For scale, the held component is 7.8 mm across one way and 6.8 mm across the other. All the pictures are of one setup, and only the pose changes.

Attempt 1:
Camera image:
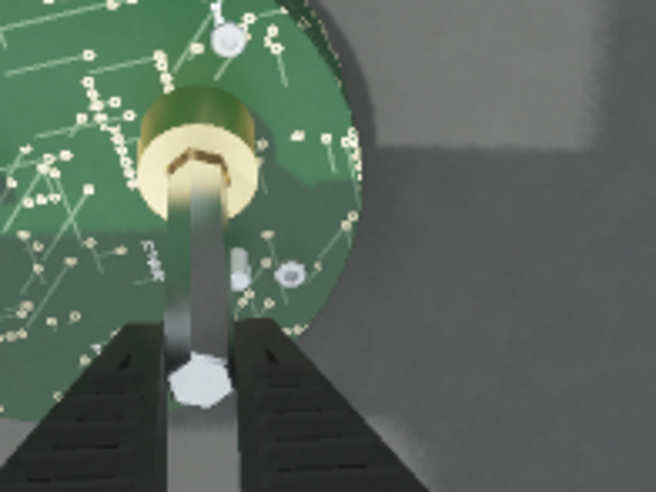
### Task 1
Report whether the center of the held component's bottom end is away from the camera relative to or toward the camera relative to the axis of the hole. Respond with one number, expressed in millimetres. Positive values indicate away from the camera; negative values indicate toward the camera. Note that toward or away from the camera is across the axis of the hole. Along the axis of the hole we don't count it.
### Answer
0

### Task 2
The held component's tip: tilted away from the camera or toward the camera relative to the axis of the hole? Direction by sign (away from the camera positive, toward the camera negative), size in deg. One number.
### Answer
0

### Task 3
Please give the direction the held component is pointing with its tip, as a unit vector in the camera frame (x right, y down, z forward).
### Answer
[-0.03, -0.56, 0.83]

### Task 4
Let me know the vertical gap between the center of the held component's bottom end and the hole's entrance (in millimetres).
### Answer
1 mm

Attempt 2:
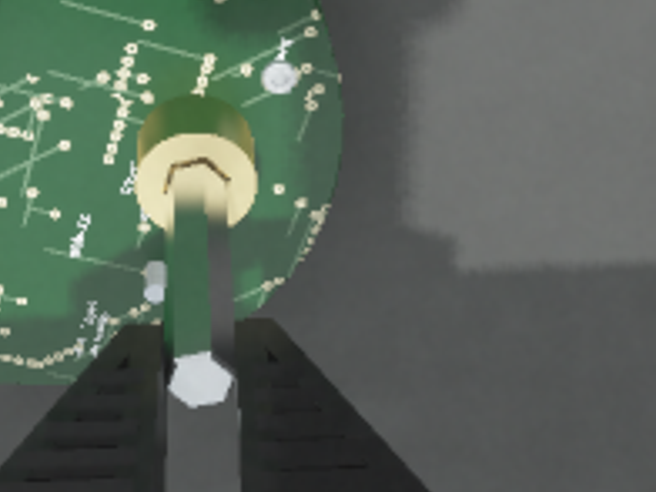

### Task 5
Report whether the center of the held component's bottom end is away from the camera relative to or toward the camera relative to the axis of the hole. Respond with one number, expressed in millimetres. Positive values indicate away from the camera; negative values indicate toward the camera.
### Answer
0

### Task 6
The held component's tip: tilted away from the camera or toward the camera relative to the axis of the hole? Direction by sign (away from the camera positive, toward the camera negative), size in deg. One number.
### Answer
0

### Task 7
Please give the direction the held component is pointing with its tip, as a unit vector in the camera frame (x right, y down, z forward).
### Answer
[-0.04, -0.54, 0.84]

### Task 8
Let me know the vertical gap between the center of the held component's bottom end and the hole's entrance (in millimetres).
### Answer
0 mm

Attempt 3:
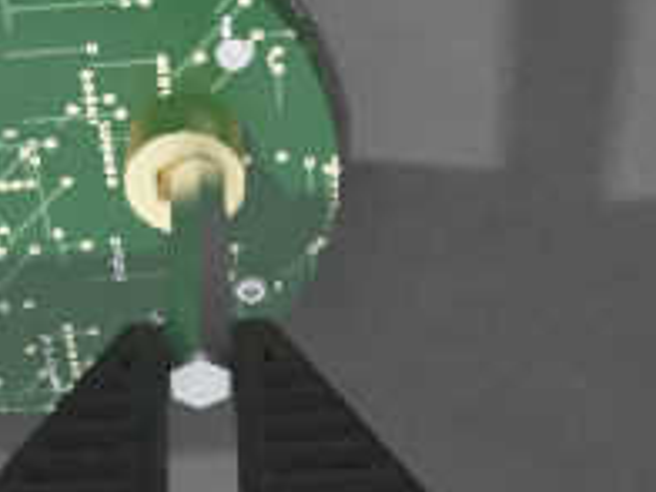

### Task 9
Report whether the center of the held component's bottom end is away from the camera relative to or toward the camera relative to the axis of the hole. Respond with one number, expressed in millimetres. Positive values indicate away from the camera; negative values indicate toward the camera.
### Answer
-1

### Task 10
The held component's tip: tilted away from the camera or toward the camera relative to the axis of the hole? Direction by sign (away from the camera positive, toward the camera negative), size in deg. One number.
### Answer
0

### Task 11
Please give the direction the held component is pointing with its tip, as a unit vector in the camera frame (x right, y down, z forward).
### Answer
[-0.03, -0.56, 0.83]

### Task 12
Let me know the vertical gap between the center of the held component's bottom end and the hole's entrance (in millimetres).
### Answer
2 mm

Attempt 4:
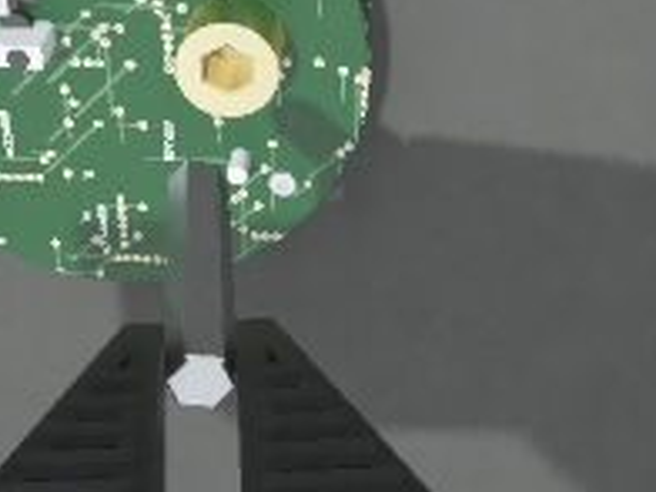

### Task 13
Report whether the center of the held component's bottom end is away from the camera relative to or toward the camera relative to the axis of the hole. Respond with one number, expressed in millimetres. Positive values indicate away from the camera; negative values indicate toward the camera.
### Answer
0

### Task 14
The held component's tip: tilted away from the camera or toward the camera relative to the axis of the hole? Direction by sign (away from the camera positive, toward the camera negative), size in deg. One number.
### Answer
2

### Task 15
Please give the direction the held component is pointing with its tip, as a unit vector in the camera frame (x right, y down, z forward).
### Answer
[-0.03, -0.56, 0.83]

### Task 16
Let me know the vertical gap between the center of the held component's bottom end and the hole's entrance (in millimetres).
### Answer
30 mm

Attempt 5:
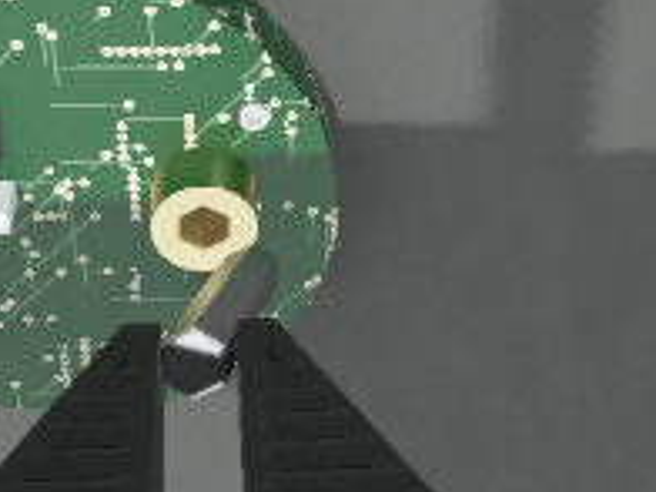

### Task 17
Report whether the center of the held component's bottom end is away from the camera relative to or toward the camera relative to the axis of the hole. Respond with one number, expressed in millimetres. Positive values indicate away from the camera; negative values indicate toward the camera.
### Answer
-6

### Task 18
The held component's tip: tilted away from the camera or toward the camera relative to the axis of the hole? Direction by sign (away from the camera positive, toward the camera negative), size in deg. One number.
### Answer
25

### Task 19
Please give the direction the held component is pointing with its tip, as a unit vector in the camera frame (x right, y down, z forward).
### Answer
[0.18, -0.20, 0.96]

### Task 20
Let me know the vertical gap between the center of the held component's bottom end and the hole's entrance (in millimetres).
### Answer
17 mm

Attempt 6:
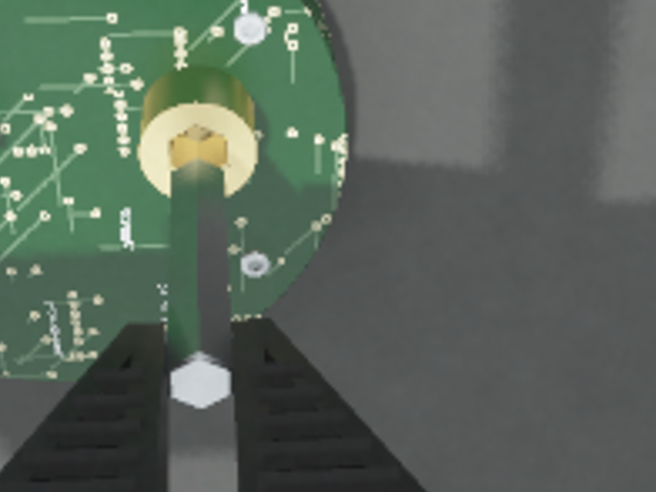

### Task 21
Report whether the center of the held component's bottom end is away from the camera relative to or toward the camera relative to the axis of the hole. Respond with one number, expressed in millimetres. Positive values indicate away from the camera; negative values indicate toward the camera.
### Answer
0

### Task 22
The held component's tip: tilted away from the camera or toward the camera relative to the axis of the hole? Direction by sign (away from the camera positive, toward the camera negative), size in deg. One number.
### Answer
0

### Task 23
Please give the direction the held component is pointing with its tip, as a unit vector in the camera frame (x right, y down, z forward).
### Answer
[-0.03, -0.56, 0.83]

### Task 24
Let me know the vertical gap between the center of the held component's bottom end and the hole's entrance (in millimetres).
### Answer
7 mm

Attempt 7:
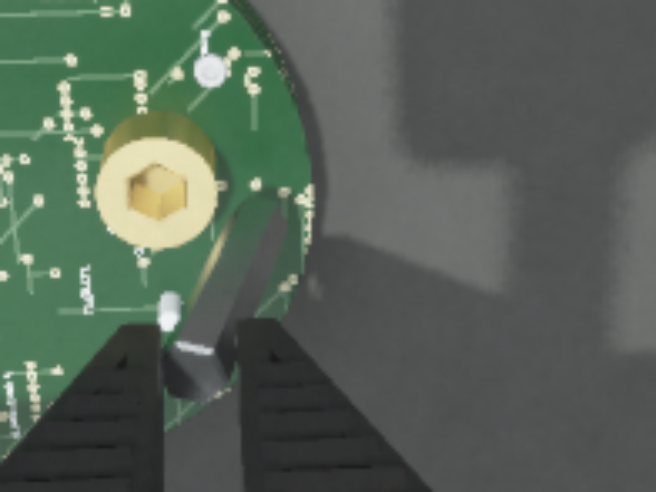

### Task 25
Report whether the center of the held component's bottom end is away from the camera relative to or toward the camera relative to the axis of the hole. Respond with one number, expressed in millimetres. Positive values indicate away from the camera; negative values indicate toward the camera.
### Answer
3

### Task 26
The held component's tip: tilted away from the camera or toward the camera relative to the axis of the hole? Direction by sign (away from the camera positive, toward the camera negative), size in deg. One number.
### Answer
0

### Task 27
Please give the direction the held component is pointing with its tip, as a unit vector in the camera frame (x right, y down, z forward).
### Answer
[0.20, -0.40, 0.89]

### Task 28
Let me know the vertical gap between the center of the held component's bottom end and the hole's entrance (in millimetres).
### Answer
1 mm

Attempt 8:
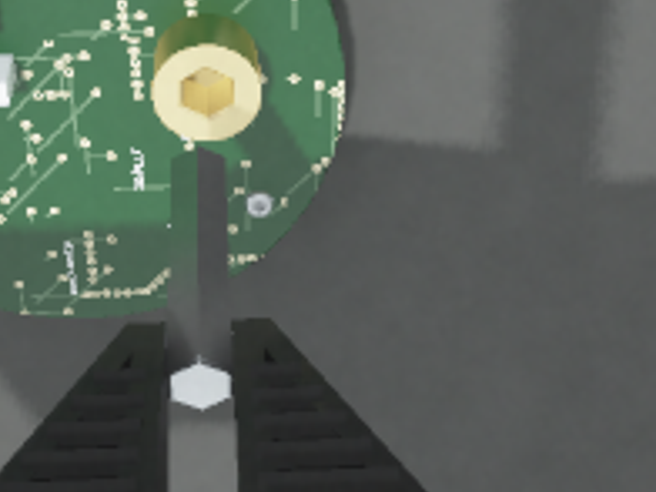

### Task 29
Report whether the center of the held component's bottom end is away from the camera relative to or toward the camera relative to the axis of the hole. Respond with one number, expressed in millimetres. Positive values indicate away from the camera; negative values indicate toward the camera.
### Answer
-1

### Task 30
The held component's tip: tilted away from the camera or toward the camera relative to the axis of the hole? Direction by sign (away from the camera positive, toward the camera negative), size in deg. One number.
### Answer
-4

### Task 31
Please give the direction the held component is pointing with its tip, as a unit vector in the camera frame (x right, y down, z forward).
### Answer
[-0.03, -0.62, 0.79]

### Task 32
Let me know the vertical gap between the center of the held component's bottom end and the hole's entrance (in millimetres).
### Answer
22 mm
